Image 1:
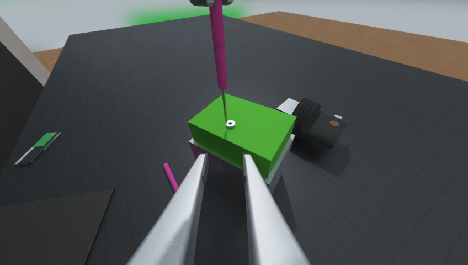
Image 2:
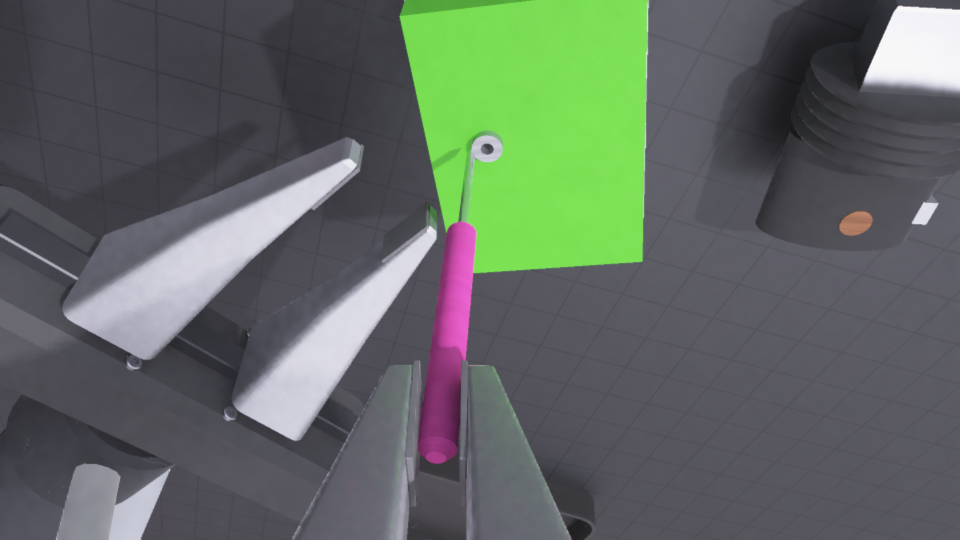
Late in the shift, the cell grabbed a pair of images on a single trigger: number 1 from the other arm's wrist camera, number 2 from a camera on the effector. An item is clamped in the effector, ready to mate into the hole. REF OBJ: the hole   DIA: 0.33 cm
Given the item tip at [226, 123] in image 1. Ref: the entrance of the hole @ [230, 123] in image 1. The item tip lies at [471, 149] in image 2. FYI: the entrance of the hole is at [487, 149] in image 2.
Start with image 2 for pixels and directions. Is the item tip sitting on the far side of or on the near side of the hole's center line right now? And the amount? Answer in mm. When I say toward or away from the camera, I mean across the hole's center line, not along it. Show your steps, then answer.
Image 2: leading end at [471, 149], hole at [487, 149]
Image 1: leading end at [226, 123], hole at [230, 123]
Let g be the gap along the axis, d the offset away from image 2's camera, and s the offset to the right in image 2
s ≈ -3.9 mm
In image 2 it looks 0.5 mm out along the axis: 0.53 g + 0.85 d + 0.02 s = 0.5
In image 1 it looks -0.2 mm out along the axis: 0.75 g - 0.5 d + 0.43 s = -0.2
Solving: g = 1.7 mm, d = -0.4 mm
Answer: near side, 0.4 mm
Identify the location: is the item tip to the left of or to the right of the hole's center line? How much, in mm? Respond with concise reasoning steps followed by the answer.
Leading end at [471, 149], hole at [487, 149]
Gap along the axis ≈ 1.7 mm
Pushed straight in, it lands at [471, 146]
Its miss has a component of 15.7 px left
Scale that way ≈ 4.01 px/mm
Offset = 15.7 / 4.01 = 3.9 mm
Answer: left, 3.9 mm
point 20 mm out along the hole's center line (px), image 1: [228, 103]
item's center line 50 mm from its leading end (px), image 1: [220, 60]
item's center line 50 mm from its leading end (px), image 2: [455, 287]
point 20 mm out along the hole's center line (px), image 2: [483, 195]
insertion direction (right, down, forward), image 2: [0.05, -0.66, 0.75]
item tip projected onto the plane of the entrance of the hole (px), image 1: [226, 125]
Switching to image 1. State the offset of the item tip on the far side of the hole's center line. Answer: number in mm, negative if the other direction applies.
-2.2
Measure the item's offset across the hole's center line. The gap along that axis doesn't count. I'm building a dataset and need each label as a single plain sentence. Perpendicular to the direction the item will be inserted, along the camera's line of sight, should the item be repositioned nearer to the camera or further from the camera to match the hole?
It should be repositioned further from the camera.
